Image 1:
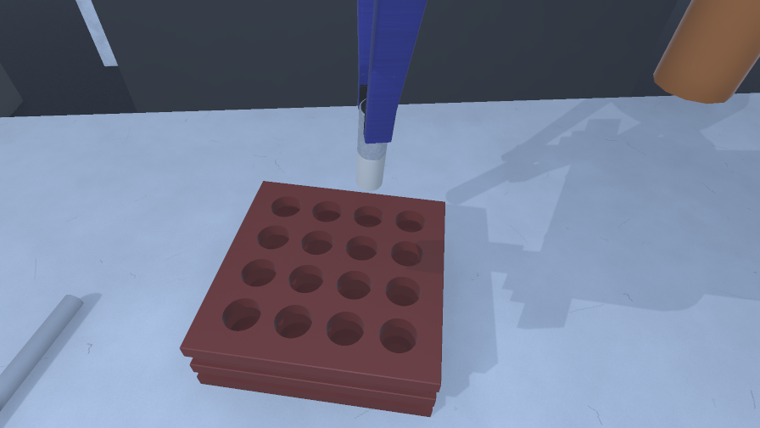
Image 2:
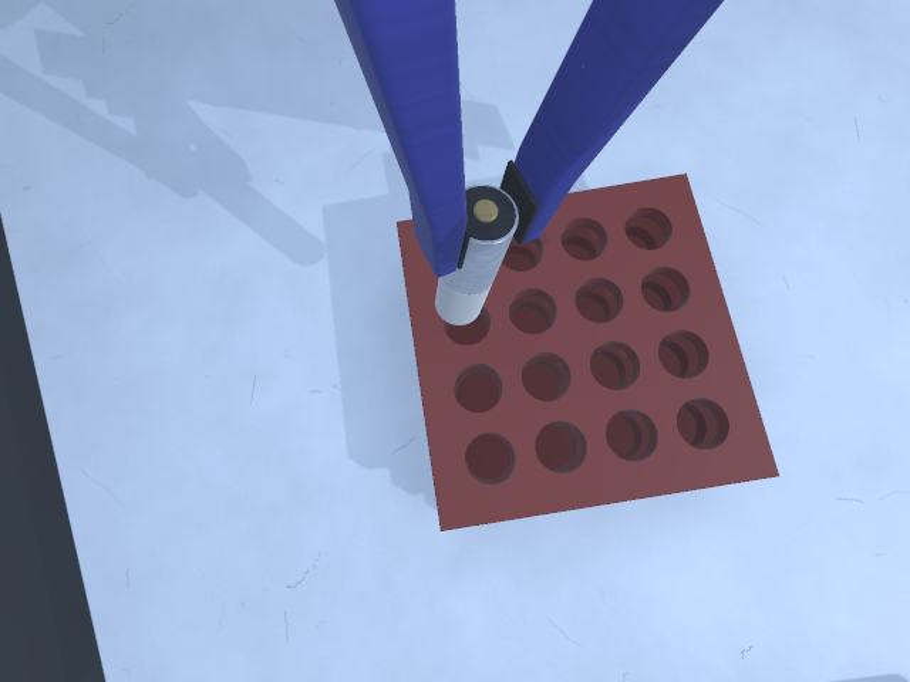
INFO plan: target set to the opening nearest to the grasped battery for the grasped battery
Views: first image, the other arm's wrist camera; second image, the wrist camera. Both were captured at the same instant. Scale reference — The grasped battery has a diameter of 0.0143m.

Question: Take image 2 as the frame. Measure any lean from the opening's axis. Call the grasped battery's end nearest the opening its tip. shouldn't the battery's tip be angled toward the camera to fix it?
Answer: no
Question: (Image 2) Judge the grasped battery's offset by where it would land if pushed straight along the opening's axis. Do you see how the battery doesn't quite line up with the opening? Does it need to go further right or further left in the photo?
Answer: It needs to go further right.
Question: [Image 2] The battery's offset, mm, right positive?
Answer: -2.2 mm
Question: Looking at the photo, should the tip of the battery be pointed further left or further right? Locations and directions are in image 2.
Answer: It should be pointed further right.
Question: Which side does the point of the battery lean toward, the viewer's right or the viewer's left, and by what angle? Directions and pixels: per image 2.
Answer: The viewer's left, 9°
